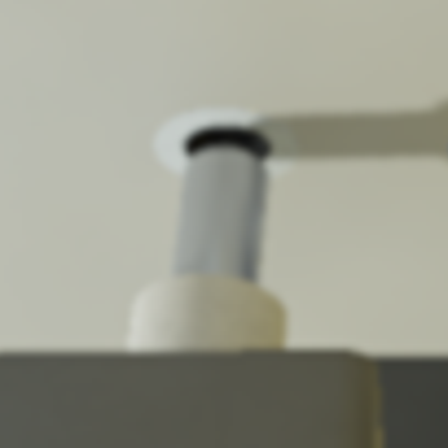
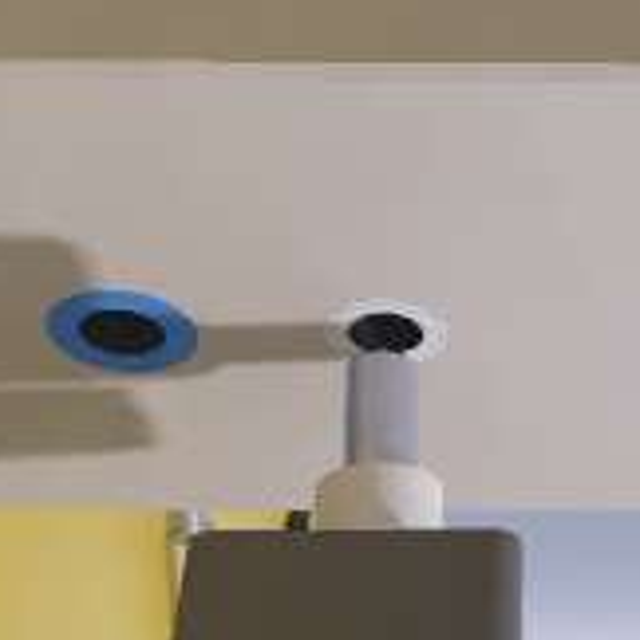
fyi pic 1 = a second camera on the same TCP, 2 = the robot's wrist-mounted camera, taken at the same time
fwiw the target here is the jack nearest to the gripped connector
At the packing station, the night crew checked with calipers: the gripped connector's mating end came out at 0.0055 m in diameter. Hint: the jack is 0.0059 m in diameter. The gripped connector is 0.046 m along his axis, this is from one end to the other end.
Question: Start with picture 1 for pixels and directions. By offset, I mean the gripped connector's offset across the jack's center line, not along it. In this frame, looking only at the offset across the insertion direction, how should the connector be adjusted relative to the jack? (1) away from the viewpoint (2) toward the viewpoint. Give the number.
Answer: 1
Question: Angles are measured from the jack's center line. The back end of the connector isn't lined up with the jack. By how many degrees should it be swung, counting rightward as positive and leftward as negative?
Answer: +2°
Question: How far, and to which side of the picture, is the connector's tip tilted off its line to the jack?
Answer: 2° to the right
